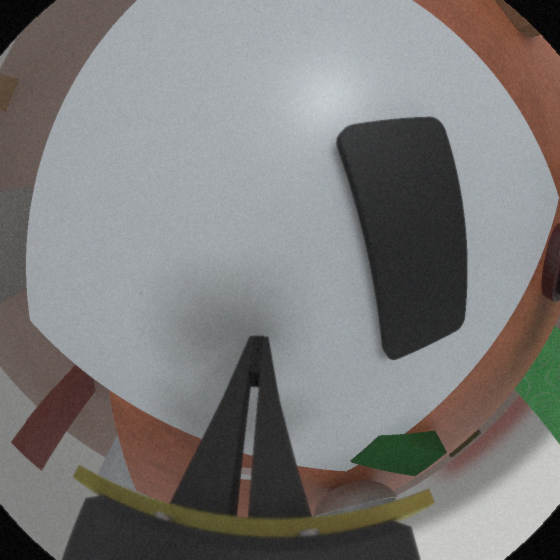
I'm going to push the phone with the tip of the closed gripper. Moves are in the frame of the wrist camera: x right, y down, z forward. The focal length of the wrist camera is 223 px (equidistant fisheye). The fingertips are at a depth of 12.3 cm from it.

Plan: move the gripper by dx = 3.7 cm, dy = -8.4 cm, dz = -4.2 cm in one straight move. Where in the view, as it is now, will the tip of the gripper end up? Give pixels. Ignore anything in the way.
(340, 162)

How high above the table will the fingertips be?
1.6 cm

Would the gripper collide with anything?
No.

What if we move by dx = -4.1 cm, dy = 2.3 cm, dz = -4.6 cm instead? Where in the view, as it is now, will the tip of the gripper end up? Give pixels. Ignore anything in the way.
(161, 413)
